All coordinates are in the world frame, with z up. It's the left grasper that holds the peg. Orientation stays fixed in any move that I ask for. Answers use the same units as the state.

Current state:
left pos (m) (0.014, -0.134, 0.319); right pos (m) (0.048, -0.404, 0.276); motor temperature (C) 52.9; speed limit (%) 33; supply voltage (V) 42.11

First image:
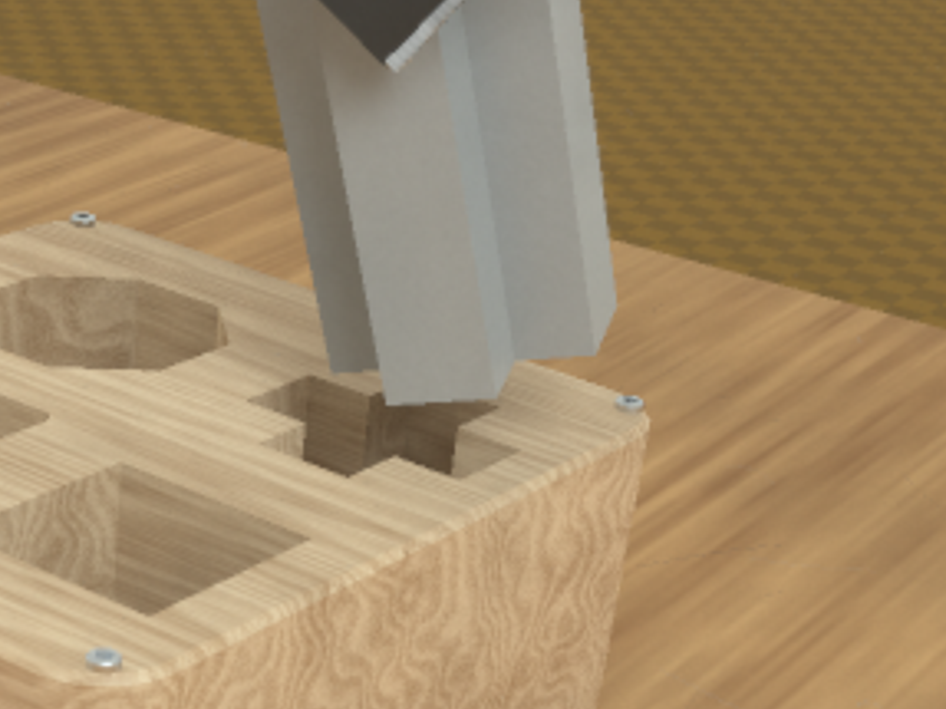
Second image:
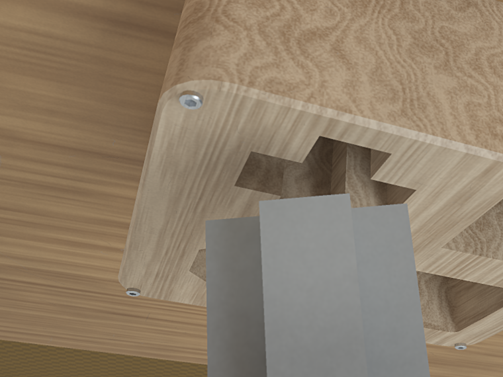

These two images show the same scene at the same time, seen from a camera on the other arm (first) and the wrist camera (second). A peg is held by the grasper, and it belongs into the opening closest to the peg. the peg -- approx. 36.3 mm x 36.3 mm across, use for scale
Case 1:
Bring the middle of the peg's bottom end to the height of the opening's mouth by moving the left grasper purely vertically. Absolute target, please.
(0.014, -0.134, 0.306)

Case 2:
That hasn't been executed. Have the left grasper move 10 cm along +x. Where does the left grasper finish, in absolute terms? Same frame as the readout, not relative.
(0.114, -0.134, 0.319)
